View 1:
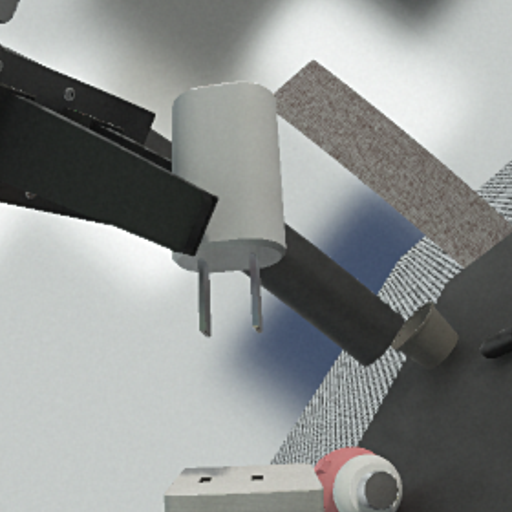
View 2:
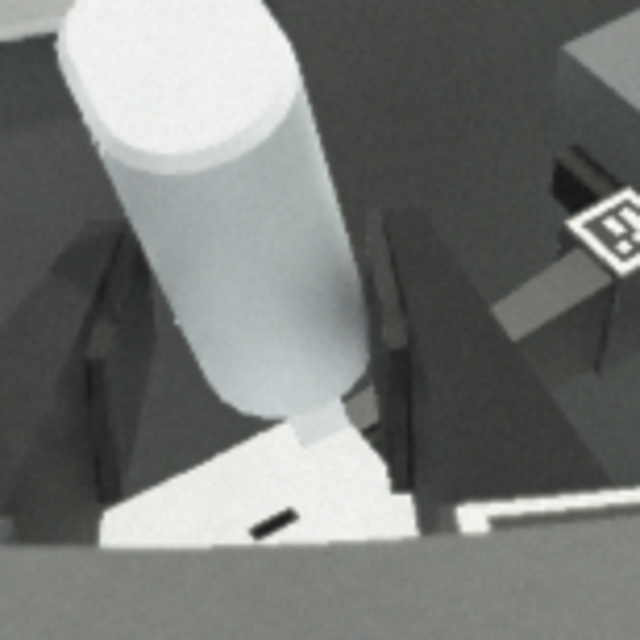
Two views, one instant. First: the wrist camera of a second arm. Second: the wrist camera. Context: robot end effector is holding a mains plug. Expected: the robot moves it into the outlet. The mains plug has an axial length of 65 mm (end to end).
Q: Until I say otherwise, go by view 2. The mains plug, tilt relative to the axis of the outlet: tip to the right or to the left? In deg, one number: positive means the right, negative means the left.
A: 9.2

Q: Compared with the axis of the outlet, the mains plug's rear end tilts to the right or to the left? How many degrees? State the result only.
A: 9.2 deg left

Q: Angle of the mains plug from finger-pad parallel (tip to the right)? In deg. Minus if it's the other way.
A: 9.1

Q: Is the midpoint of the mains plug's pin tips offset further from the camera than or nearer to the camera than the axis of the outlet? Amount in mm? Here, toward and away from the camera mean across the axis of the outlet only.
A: 3.1 mm further

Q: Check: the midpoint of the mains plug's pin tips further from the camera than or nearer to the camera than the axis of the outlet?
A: further

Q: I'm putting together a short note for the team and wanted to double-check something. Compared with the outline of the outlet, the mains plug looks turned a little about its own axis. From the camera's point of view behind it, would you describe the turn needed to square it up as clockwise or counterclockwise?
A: Counterclockwise

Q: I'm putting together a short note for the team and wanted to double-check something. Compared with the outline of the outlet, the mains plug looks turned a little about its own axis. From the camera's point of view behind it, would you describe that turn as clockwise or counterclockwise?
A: Clockwise

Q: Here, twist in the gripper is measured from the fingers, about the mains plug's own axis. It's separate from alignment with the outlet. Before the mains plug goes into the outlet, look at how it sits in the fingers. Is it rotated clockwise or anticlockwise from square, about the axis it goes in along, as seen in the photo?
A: It's rotated anticlockwise from square.

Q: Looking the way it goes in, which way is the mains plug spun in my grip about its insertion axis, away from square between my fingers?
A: Counterclockwise

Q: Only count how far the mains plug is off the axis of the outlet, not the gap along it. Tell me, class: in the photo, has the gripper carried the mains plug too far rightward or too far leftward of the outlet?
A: It has carried it too far rightward.

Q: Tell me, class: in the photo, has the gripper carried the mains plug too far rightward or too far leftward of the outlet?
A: It has carried it too far rightward.

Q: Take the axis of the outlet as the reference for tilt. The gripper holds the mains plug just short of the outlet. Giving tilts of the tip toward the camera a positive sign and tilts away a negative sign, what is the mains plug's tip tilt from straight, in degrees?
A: -5.4°

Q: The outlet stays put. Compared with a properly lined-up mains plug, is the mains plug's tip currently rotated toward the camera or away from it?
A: The tip is rotated 5.4° away from the camera.
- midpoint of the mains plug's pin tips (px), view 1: (231, 332)
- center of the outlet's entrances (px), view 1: (231, 478)
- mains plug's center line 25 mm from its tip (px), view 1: (228, 235)
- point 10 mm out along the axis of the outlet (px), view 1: (229, 438)
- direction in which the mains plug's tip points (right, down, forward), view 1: [0.04, 0.97, -0.22]
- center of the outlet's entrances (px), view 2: (297, 556)
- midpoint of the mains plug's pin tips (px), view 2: (302, 396)
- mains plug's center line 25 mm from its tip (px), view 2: (260, 288)
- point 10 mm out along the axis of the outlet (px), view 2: (295, 521)
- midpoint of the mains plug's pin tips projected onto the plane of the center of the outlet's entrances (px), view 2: (310, 536)
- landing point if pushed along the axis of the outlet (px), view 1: (238, 480)

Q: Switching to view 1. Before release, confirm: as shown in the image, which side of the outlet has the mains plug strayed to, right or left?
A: Right

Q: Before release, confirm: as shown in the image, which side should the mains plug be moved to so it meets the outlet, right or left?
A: Left
